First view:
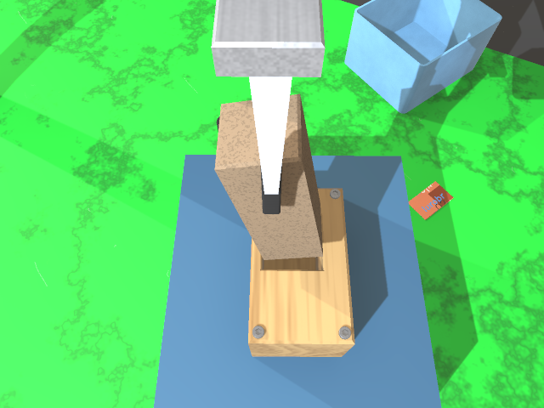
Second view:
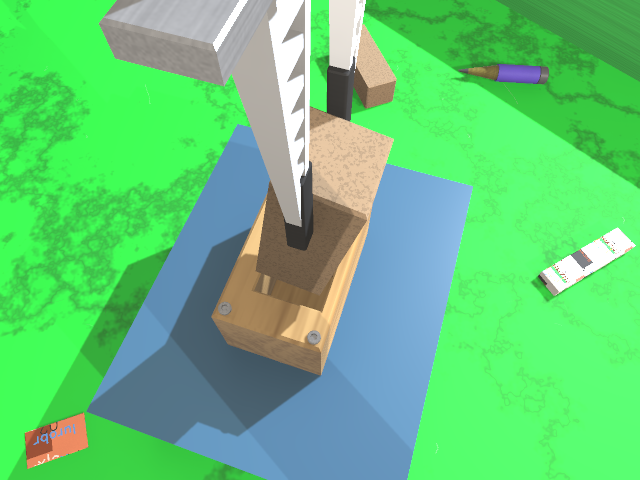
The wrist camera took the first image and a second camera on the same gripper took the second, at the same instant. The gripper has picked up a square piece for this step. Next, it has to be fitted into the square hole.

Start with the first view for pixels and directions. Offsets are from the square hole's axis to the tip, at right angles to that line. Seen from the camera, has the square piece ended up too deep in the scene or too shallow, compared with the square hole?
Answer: Too shallow
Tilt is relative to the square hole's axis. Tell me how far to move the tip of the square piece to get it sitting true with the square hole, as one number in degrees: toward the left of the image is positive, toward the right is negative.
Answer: 11°
